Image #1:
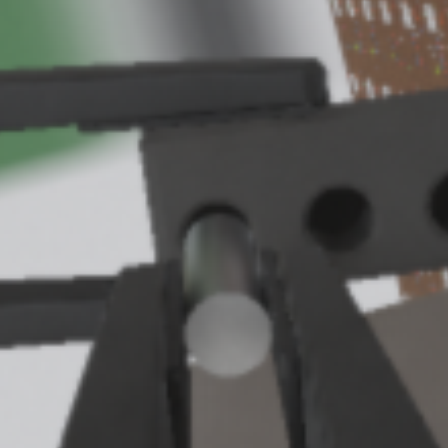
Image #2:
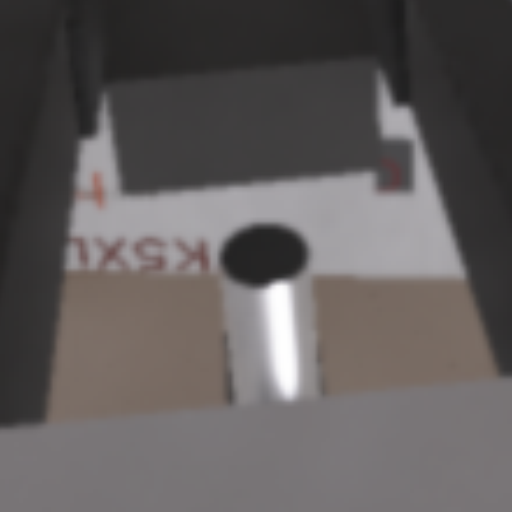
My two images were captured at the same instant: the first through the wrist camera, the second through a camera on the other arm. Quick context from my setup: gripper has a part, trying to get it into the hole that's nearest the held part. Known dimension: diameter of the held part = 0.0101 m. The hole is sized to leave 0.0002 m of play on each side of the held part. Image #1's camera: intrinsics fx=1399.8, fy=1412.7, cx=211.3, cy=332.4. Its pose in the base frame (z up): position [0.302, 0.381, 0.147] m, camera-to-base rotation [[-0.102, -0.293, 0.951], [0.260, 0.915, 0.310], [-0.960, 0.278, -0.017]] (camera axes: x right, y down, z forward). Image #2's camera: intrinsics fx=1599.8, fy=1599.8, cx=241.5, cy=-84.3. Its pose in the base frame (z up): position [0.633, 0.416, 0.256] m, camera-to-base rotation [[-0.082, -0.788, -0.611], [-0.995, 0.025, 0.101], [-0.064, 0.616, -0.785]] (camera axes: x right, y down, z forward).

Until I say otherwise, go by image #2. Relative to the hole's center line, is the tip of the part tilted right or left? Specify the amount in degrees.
0°

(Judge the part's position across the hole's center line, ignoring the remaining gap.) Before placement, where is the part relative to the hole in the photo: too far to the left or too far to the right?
It's too far to the right.

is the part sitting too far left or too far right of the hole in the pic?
too far right
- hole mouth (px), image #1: (218, 237)
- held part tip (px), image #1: (219, 249)
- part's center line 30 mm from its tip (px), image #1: (226, 313)
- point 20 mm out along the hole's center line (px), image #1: (222, 273)
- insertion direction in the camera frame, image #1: [-0.02, -0.32, 0.95]
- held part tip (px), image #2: (264, 254)
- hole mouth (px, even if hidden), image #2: (224, 136)
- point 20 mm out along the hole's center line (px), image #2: (238, 272)
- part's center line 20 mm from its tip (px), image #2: (275, 377)
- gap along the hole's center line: 0.0178 m
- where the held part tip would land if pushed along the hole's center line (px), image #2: (252, 132)
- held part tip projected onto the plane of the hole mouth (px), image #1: (216, 219)

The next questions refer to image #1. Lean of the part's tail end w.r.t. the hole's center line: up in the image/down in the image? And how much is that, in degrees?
0°

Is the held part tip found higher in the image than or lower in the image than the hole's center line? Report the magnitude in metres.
higher, 0.0030 m
